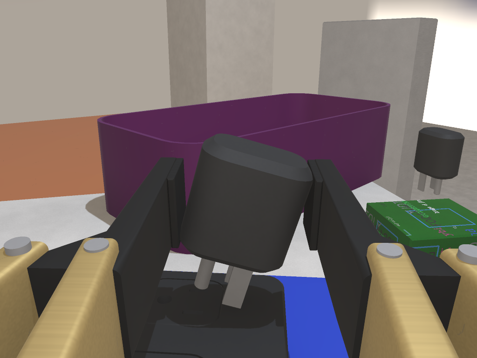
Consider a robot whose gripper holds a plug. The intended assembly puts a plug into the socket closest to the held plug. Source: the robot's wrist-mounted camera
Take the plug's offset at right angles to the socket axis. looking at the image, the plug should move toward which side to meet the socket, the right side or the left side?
the left side
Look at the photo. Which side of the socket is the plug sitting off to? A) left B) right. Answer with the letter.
B
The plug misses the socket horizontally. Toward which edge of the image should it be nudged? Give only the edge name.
left
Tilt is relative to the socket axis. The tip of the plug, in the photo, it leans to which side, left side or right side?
left
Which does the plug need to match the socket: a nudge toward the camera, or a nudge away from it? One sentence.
It needs a nudge away from the camera.
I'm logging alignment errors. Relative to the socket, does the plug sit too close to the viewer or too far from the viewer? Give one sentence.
It sits too close to the viewer.
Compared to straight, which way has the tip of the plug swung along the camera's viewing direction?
Away from the camera
